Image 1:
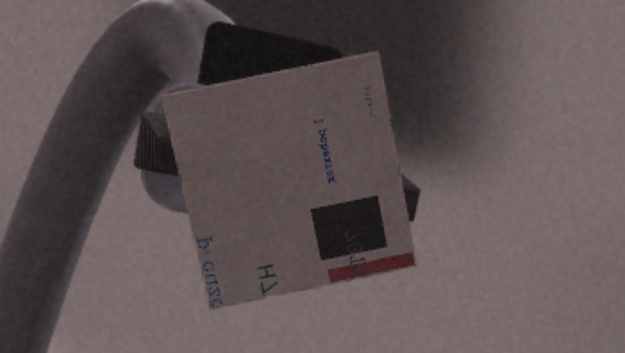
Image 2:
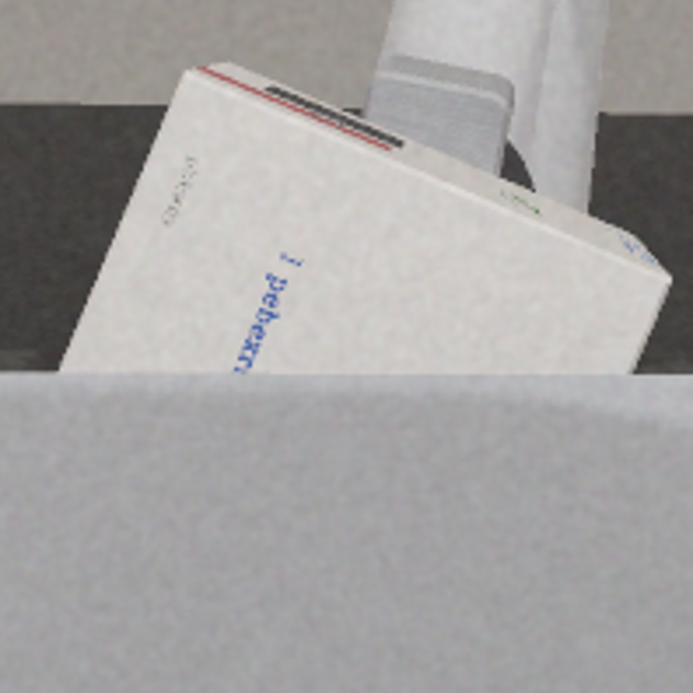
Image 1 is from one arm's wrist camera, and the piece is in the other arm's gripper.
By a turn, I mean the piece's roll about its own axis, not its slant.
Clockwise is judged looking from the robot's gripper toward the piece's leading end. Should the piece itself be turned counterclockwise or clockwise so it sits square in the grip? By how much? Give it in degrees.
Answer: counterclockwise, 23 deg
